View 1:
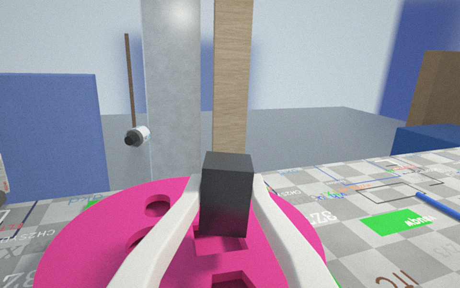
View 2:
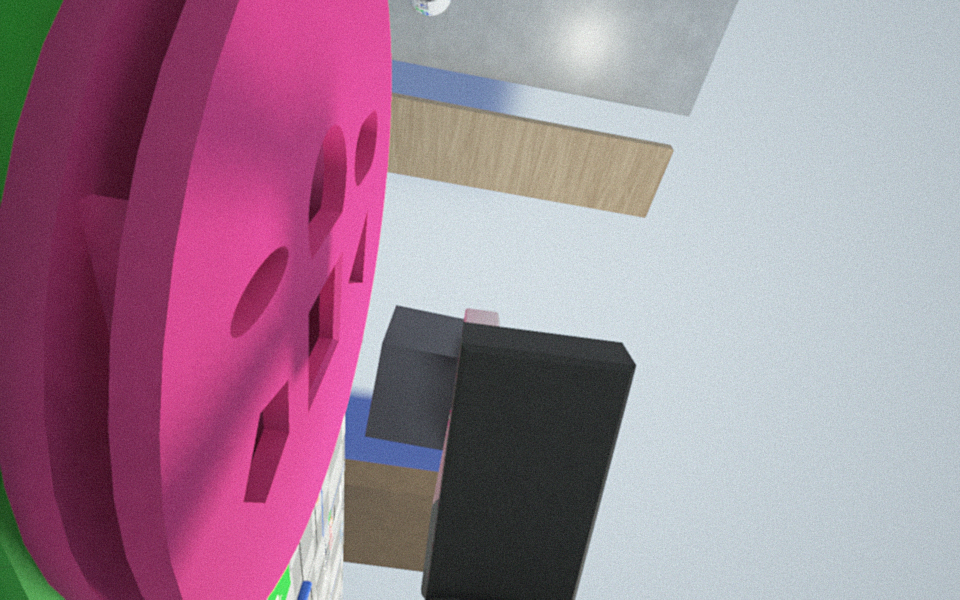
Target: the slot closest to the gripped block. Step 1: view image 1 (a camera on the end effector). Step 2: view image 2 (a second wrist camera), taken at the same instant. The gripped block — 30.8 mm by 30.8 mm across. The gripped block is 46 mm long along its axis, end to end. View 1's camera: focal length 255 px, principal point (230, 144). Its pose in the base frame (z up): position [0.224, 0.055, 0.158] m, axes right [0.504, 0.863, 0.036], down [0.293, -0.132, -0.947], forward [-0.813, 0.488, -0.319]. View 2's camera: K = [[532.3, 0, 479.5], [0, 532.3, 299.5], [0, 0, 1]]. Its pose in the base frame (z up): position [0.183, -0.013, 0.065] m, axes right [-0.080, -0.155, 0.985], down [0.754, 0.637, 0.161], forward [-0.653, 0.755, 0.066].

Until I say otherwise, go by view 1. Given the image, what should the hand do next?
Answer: Tilt the gripped block's back end 3.0 degrees left, pivoting on its leading end. Twist it 12.8 degrees counterclockwise, as seen from its back end. Shift the gripped block 3.8 mm left and 12.9 mm farther from the camera. Then guide it straight in.
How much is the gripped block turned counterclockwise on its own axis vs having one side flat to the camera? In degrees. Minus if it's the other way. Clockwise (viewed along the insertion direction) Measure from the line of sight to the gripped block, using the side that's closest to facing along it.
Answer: 1.6
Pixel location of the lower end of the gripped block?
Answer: (222, 222)
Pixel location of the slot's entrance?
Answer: (217, 234)
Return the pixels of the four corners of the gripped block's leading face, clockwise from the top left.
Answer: (202, 208), (243, 211), (246, 238), (198, 234)
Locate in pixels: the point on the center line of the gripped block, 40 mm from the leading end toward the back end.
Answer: (227, 169)
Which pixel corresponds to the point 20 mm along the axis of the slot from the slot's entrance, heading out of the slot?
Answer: (217, 212)
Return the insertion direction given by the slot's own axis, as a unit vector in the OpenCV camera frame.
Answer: [-0.04, 0.95, 0.32]
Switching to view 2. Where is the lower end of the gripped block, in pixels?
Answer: (381, 366)
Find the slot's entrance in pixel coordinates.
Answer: (326, 328)
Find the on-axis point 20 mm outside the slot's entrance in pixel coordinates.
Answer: (386, 338)
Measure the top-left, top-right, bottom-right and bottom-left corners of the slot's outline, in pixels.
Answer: (341, 258), (338, 339), (310, 404), (310, 314)
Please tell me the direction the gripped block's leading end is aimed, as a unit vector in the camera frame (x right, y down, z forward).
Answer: [-0.97, -0.20, -0.10]
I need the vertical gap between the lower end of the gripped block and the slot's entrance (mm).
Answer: 20.8 mm
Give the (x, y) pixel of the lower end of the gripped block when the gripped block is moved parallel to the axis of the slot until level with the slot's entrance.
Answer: (314, 356)
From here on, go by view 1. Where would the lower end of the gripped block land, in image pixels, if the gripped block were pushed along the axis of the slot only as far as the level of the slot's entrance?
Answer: (222, 246)
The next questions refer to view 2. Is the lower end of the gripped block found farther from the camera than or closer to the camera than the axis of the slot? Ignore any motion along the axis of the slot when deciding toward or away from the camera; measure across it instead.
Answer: Closer
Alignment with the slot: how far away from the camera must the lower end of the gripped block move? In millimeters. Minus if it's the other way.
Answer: 9.7
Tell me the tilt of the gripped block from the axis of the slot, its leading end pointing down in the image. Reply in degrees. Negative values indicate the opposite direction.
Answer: -2.3
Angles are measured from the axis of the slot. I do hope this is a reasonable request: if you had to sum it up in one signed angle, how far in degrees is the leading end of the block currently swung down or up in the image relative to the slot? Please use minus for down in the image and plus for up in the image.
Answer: +2.3°
